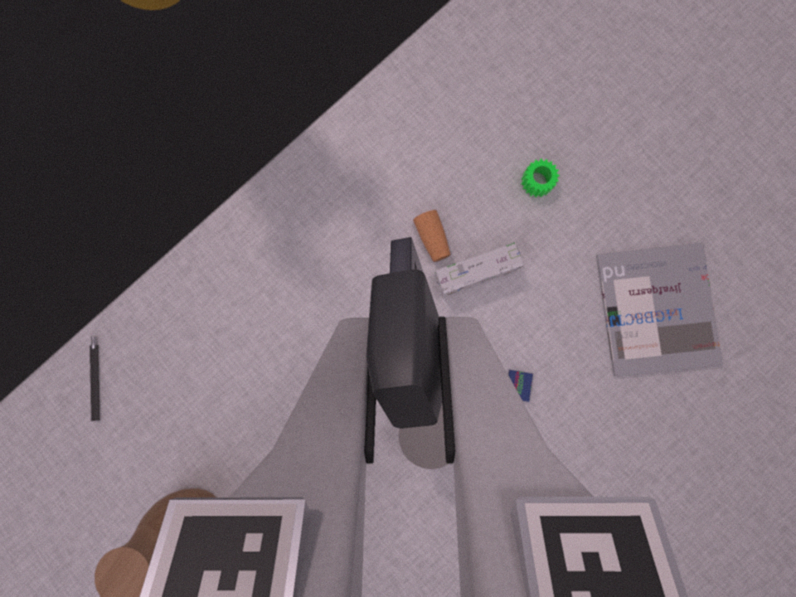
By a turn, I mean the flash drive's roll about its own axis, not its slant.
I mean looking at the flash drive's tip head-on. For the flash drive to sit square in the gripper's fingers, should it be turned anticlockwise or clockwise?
Anticlockwise

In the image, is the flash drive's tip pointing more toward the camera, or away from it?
Away

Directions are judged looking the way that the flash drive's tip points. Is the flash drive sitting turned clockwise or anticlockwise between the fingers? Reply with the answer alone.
Anticlockwise

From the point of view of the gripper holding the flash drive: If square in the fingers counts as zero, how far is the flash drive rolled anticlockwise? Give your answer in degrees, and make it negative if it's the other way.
+14

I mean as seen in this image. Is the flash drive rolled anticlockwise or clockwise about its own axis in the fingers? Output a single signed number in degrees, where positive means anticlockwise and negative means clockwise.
+14
